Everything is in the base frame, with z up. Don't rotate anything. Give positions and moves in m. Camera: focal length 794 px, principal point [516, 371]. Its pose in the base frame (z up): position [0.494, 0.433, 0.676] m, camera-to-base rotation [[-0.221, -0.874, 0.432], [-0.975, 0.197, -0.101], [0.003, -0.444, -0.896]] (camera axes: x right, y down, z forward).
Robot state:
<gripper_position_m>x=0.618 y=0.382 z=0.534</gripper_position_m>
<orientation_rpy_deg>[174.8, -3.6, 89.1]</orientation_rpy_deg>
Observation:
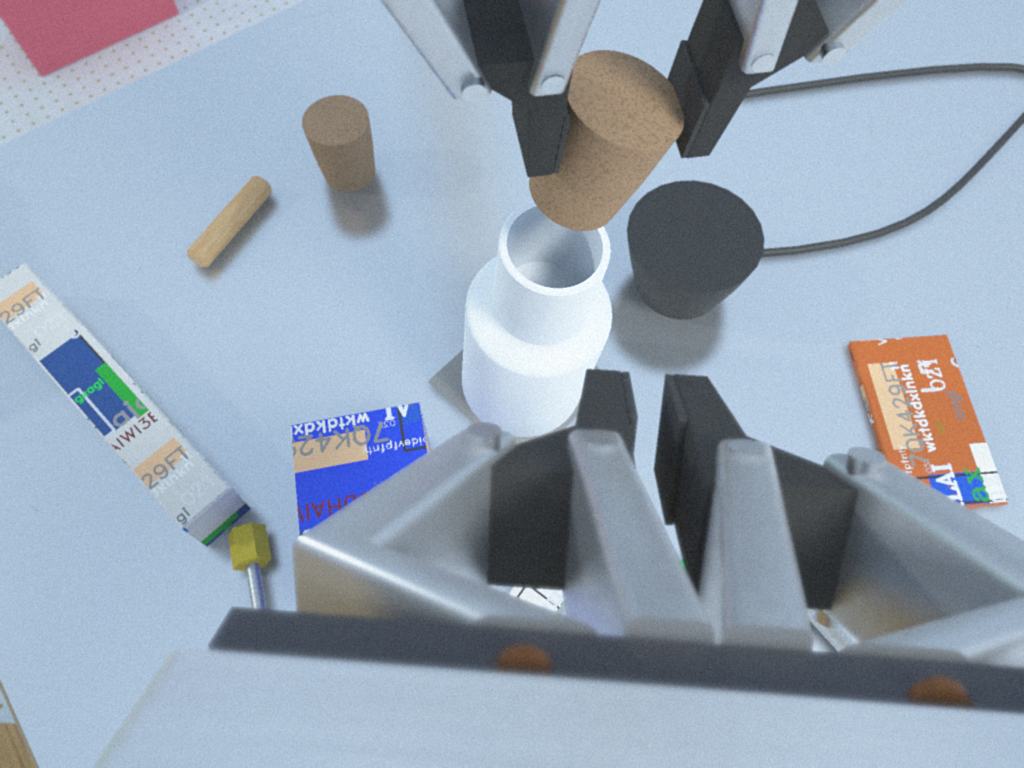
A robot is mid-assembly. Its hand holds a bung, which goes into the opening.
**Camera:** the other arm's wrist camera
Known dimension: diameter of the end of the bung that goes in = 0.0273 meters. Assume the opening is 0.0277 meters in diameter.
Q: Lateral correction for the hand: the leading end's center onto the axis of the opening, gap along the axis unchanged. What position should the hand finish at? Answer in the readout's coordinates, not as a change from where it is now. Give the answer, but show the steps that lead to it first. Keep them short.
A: Now at x=0.618 y=0.382 z=0.534
Move by x=-0.001 y=0.002 z=0.000
x: 0.618 - 0.001 = 0.617
y: 0.382 + 0.002 = 0.384
z: 0.534 + 0.000 = 0.534
=> x=0.617 y=0.384 z=0.534
